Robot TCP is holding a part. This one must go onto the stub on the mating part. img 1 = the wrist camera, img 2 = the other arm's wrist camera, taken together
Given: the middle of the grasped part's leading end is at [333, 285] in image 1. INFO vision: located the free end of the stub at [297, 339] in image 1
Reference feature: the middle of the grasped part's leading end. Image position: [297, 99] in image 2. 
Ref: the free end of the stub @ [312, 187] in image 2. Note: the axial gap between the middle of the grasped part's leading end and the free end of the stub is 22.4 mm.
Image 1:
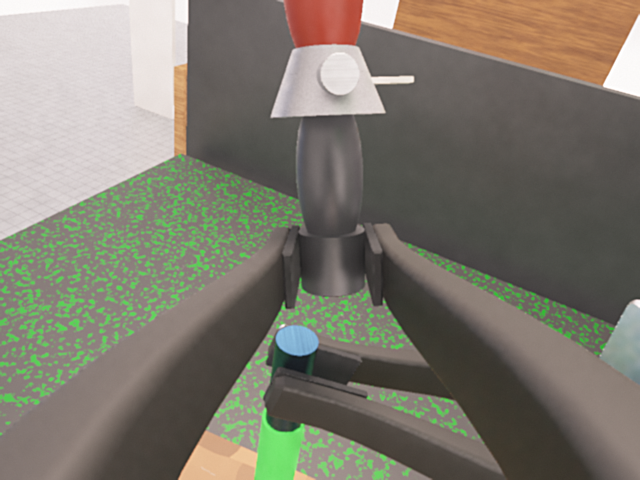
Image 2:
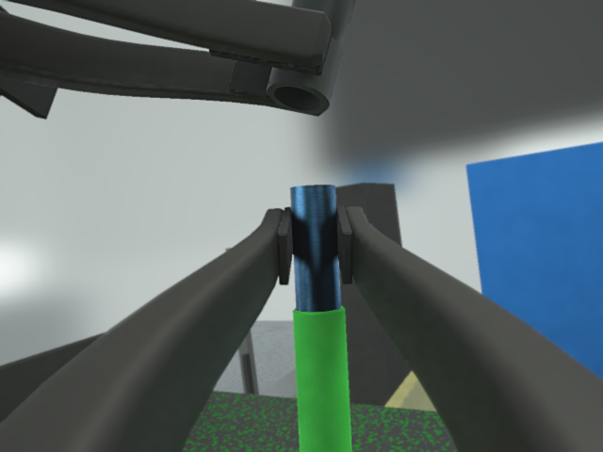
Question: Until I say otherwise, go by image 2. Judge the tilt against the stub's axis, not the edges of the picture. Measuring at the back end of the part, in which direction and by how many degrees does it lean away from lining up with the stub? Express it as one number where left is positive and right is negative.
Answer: -16.9°
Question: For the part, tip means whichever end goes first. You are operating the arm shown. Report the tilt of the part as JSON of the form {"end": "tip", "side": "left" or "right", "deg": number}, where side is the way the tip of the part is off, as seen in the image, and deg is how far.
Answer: {"end": "tip", "side": "left", "deg": 16.9}
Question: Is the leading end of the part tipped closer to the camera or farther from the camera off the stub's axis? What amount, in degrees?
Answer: closer, 9.9 degrees
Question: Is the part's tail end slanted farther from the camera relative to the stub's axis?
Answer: yes
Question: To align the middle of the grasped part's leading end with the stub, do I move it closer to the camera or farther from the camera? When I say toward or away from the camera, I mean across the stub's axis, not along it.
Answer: farther
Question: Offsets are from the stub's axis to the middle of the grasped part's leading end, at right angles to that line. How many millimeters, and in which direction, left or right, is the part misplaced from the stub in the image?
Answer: 2.8 mm, left
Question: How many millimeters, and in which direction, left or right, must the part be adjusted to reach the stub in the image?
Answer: 2.8 mm, right
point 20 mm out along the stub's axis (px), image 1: [306, 284]
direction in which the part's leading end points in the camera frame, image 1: [0.04, 0.97, 0.24]
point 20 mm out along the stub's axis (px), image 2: [308, 114]
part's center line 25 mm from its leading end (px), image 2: [320, 14]
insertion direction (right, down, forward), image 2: [0.05, 1.00, 0.00]
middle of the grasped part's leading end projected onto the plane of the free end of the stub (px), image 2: [301, 185]
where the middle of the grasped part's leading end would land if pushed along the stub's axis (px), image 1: [320, 348]
